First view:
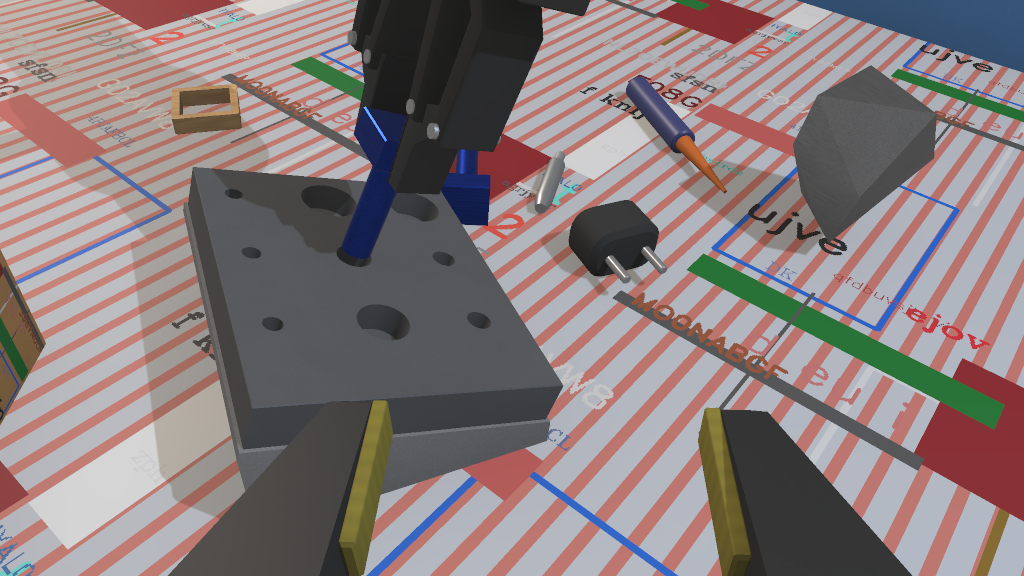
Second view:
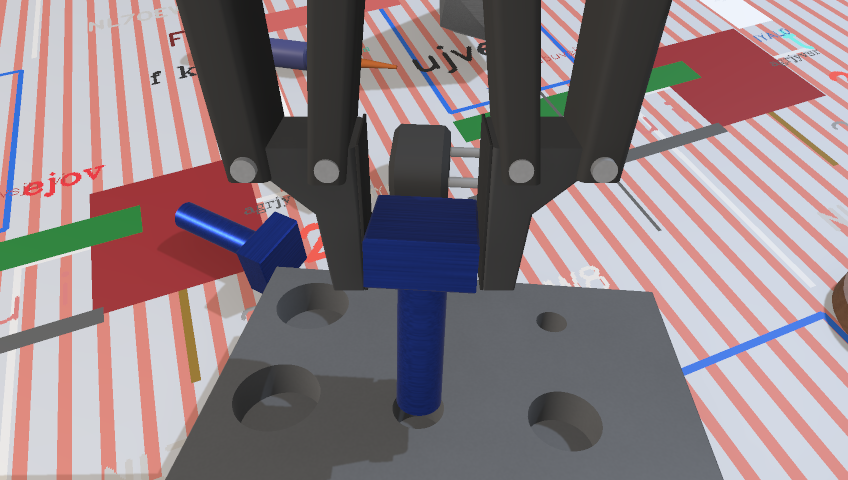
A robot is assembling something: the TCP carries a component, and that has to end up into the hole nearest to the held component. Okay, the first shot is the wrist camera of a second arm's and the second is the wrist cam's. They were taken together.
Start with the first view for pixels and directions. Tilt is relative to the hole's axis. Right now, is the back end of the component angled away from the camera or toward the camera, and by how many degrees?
Away from the camera, 2 degrees
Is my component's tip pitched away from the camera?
No.
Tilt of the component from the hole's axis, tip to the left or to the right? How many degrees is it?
5° left
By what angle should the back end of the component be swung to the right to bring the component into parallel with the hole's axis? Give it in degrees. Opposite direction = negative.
-5
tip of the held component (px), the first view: [356, 249]
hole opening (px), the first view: [354, 255]
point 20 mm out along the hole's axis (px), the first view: [367, 210]
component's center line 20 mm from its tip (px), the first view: [374, 204]
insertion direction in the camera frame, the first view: [-0.33, 0.77, 0.54]
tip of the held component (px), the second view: [418, 399]
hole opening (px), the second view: [418, 407]
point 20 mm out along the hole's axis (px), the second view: [418, 350]
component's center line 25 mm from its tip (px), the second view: [421, 317]
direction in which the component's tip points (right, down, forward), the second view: [-0.03, 0.89, 0.46]
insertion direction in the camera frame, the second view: [-0.01, 0.83, 0.55]
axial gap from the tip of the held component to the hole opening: 0.31 cm
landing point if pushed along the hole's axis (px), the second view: [418, 407]
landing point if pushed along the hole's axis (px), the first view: [354, 256]
